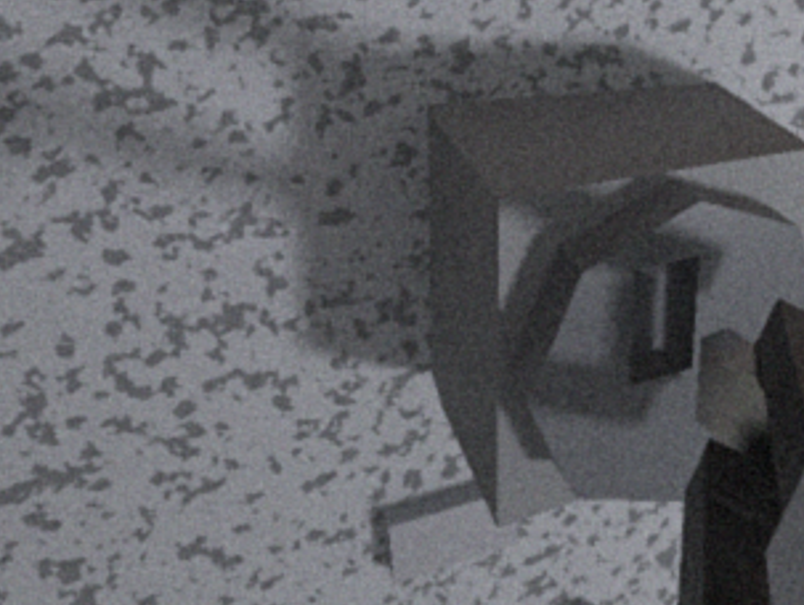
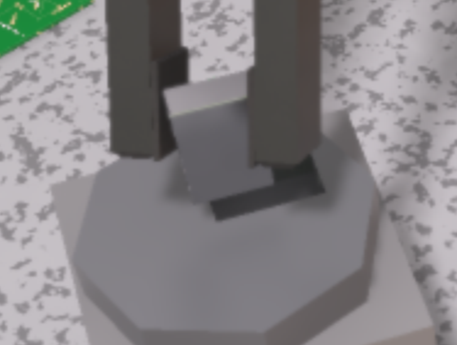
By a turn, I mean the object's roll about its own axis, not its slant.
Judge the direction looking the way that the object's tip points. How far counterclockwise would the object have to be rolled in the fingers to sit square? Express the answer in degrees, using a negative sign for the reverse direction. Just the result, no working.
-25
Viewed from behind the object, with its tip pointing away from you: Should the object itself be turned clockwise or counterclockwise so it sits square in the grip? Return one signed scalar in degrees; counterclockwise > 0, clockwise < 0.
-25
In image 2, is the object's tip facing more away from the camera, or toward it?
Away
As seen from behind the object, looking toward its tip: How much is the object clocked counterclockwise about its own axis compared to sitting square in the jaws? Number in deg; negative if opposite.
25
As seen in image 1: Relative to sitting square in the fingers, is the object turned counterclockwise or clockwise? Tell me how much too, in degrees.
Counterclockwise, 25°
